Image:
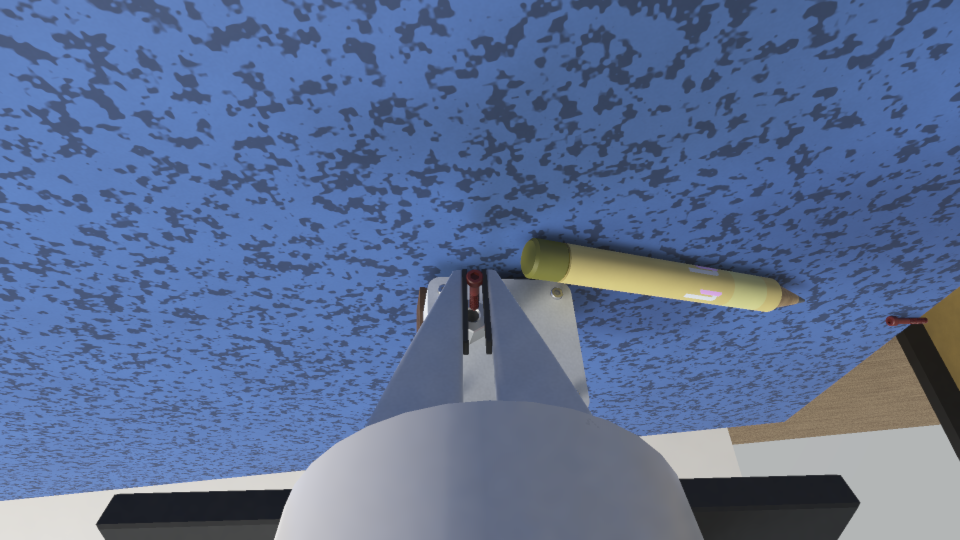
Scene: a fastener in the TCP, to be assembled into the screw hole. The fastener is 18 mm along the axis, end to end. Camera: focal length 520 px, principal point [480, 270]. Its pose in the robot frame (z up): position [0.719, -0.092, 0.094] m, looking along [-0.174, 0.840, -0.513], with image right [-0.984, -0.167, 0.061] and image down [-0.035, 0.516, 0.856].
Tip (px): [474, 306]
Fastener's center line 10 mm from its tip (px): [474, 290]
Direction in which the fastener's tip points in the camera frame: [-0.02, 0.51, 0.86]
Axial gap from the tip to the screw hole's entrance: 1.7 mm
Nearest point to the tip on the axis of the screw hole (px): [473, 312]
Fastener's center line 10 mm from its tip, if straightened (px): [479, 290]
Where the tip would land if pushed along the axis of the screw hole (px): [473, 308]
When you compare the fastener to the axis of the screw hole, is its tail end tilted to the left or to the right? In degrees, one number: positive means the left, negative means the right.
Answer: 7.9
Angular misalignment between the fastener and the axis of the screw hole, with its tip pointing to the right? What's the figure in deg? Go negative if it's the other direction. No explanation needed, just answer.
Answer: 7.9
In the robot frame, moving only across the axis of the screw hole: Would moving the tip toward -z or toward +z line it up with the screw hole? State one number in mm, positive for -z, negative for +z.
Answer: -2.1
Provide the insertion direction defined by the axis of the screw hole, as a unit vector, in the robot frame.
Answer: [0.00, 1.00, 0.00]
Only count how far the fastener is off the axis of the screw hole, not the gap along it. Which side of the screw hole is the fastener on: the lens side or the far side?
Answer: the far side
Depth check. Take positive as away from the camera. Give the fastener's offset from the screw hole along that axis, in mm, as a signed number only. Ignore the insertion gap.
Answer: +2.1
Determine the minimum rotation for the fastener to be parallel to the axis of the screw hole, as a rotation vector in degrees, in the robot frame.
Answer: [0, 0, -8]
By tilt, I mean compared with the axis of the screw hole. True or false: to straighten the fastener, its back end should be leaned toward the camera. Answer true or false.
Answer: false
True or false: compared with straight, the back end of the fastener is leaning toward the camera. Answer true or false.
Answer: true
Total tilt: 8.5°
